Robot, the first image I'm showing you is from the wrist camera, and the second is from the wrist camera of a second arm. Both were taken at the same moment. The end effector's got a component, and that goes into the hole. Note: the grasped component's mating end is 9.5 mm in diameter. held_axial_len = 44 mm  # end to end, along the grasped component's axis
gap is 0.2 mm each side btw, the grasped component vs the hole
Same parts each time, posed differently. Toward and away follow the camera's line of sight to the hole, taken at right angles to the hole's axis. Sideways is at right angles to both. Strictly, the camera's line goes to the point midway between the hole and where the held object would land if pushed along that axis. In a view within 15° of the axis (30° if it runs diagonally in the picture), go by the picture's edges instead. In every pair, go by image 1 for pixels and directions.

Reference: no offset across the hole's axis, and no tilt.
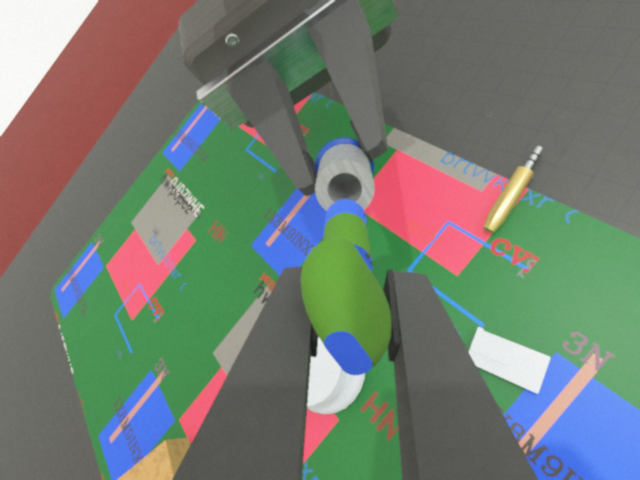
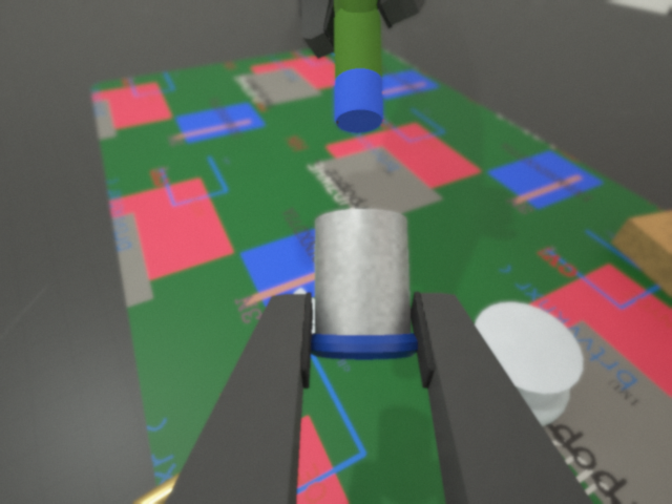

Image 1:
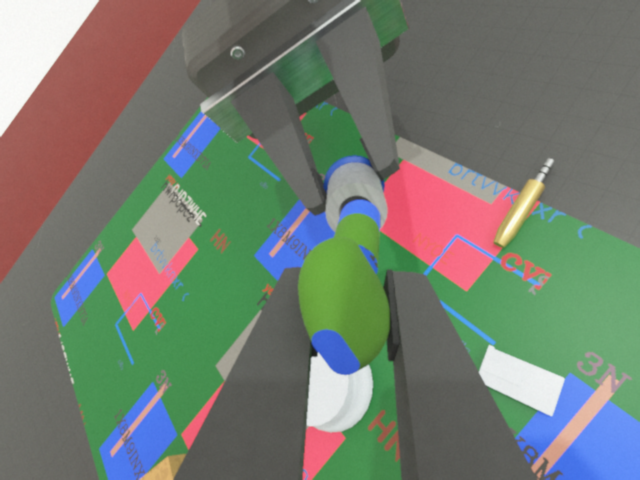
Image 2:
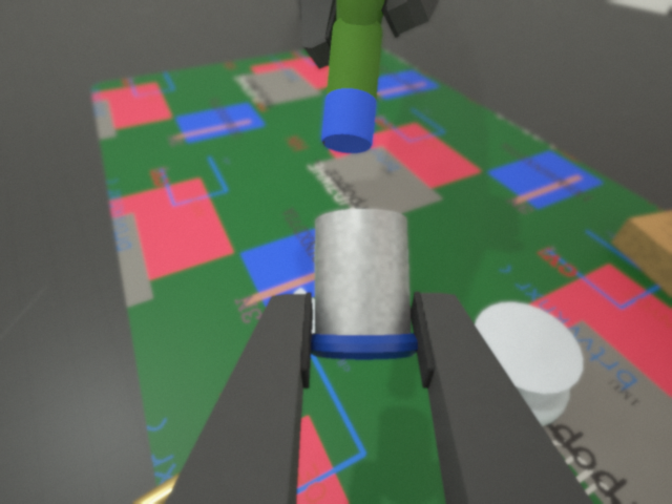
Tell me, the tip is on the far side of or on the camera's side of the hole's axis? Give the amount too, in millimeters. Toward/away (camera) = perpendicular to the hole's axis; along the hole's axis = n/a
camera's side, 4.2 mm
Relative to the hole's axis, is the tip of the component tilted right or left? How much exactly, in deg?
right, 7°
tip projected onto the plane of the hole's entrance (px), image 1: (358, 197)

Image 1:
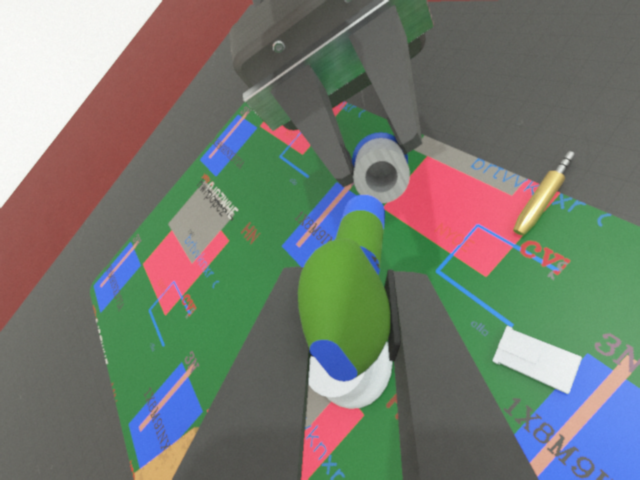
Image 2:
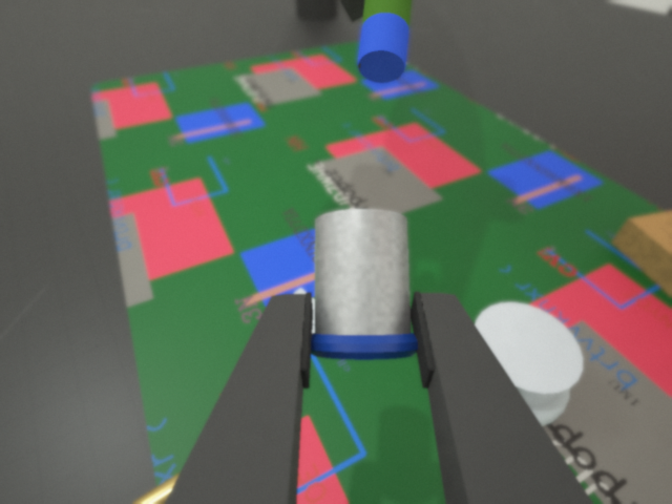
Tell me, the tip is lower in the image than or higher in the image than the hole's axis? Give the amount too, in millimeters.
lower, 0.8 mm
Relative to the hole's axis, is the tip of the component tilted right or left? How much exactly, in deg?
right, 4°
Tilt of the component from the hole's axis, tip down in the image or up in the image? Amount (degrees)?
up, 7°
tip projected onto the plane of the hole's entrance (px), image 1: (366, 179)

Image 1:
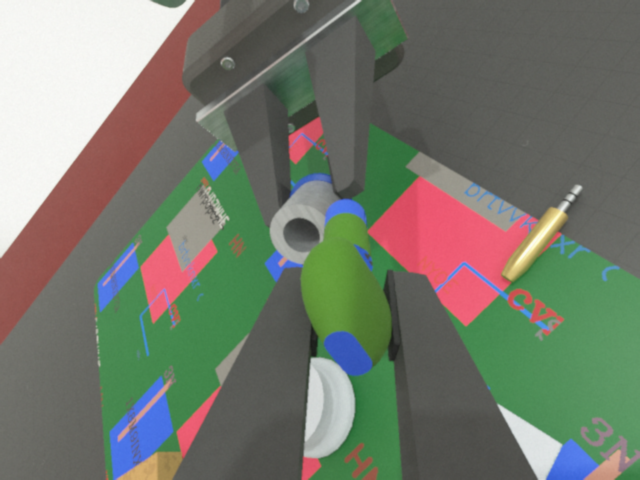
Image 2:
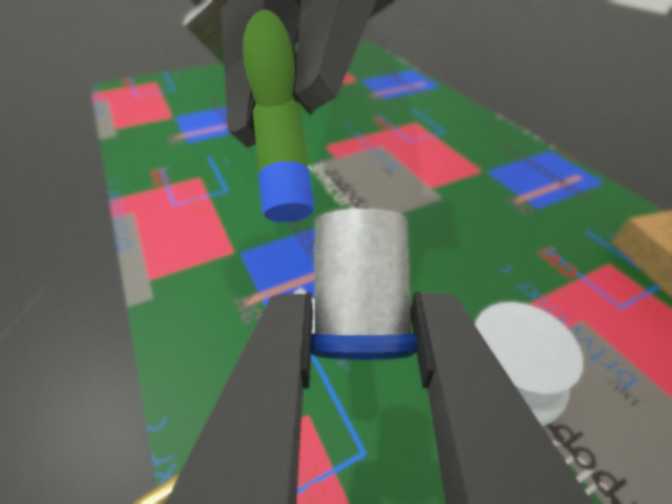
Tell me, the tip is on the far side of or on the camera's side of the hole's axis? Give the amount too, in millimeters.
camera's side, 11.1 mm
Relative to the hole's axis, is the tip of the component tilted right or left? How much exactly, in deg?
left, 9°
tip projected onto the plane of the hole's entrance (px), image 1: (346, 214)
